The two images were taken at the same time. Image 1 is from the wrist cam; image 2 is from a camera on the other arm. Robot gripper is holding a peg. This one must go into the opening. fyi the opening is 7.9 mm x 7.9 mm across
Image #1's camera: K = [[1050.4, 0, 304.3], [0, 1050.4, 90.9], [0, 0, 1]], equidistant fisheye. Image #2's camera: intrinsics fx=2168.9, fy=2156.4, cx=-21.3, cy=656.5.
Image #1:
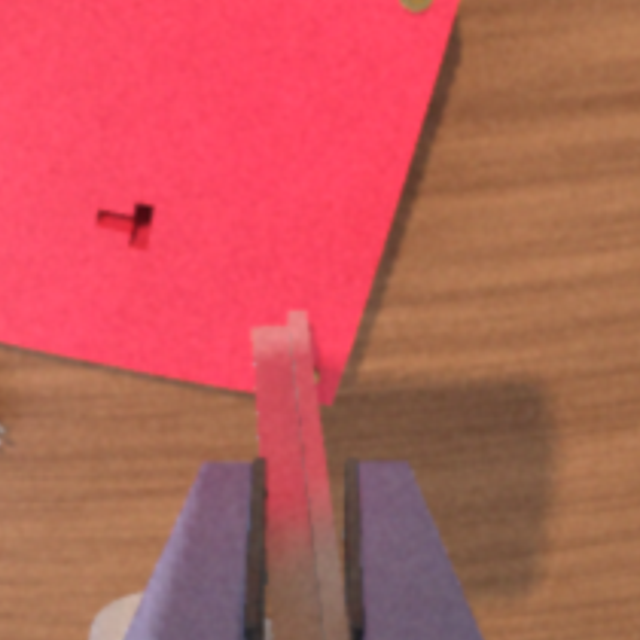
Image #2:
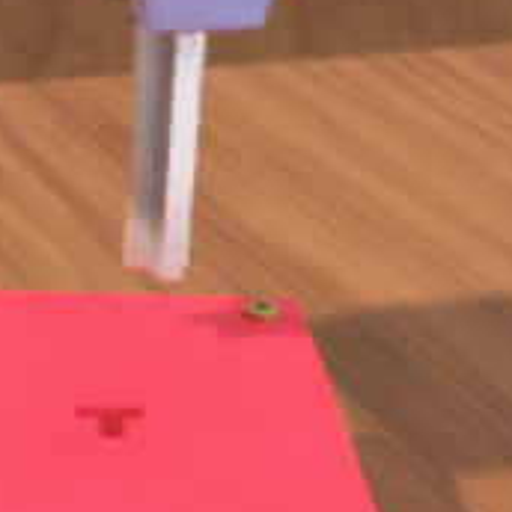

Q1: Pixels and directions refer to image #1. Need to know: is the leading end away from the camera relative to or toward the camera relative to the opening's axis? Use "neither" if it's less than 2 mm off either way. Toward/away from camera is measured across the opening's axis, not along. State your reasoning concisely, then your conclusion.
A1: Image #1: leading end at (278, 331), opening at (123, 223)
Image #2: leading end at (161, 274), opening at (111, 422)
Let g be the gap along the axis, d the offset away from image #1's camera, and s the offset to the right in image #1
s ≈ 23.6 mm
In image #1 it looks 8.5 mm out along the axis: 0.57 g + 0.82 d - 0.12 s = 8.5
In image #2 it looks 18.3 mm out along the axis: 0.89 g + 0.07 d + 0.44 s = 18.3
Solving: g = 8.3 mm, d = 8.1 mm
=> Away
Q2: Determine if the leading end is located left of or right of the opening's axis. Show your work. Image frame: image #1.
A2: Leading end at (278, 331), opening at (123, 223)
Gap along the axis ≈ 8.1 mm
Pushed straight in, it lands at (280, 295)
Its miss has a component of 166.6 px right
Scale that way ≈ 7.06 px/mm
Offset = 166.6 / 7.06 = 23.6 mm
=> Right
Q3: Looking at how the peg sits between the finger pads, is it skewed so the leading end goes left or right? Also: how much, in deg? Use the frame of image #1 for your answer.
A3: 5 degrees left
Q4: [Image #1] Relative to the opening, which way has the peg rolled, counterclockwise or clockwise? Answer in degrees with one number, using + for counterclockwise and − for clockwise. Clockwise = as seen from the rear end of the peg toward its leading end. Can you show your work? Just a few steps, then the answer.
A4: Across its leading end, its midline runs from (255, 332) to (302, 329)
Matched to the opening, that would run from (255, 328) to (301, 333)
So it's rolled about 13° counterclockwise
=> 13
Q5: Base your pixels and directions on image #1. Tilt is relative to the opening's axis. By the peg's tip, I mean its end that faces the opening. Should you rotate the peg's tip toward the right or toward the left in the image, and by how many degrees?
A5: Toward the right, 5°
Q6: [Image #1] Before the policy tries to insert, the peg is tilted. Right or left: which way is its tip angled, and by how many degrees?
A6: Left, 5 degrees
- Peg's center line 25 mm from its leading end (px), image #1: (291, 460)
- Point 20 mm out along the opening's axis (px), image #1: (98, 310)
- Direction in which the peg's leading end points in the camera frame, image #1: [-0.08, -0.44, 0.90]
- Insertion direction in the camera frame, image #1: [0.01, -0.44, 0.90]
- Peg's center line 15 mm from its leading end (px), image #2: (169, 151)
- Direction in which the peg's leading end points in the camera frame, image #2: [-0.02, 0.88, 0.47]
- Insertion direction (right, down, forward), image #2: [-0.04, 0.84, 0.55]
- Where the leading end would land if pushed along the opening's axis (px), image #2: (155, 335)
